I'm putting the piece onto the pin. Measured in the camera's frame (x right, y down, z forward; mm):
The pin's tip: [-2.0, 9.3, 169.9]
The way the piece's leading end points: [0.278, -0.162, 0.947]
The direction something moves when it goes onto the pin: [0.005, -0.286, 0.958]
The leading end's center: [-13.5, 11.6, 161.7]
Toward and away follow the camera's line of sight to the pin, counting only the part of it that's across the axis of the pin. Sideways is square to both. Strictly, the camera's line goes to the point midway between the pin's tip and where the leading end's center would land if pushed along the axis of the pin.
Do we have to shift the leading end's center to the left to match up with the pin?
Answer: No
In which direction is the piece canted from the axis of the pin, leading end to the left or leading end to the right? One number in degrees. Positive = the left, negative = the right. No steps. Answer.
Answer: -17
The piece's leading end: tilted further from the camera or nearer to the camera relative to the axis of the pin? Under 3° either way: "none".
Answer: Further
